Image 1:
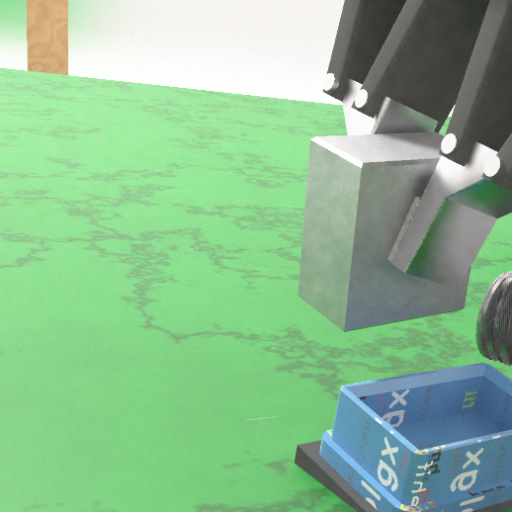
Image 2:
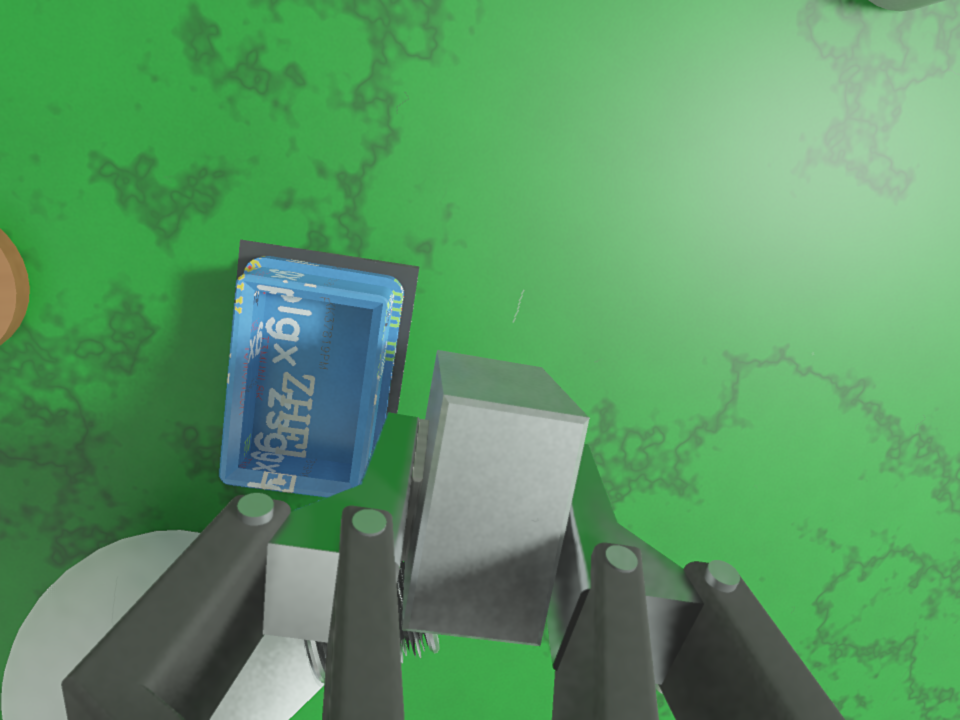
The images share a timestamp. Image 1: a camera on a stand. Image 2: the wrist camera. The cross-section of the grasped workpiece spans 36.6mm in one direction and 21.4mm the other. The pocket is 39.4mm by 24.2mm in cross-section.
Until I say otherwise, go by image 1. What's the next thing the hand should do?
Swing the grasped workpiece's tail end 3.7° to the right and 2.3° further from the camera, pivoting on its leading end. Shift the grasped workpiece 22.6 mm to the right and 29.0 mm nearer to the camera. Then guide it straight in.
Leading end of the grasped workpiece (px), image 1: (382,305)
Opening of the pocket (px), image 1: (456,402)
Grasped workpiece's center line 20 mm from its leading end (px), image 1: (391,230)
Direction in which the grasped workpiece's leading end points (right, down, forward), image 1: [-0.15, 0.87, 0.46]
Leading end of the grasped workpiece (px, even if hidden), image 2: (473,444)
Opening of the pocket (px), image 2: (302,393)
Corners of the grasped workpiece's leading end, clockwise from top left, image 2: (440,354), (536,369), (504,529), (412,517)
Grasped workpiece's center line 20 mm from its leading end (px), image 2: (481,478)
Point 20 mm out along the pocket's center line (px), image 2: (280,425)
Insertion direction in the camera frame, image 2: [-0.06, -0.25, 0.97]
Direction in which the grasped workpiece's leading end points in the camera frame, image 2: [-0.09, -0.18, 0.98]
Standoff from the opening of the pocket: 8.1 mm
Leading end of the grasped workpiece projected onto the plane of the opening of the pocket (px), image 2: (471,430)
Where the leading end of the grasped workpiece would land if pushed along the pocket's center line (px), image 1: (376,333)
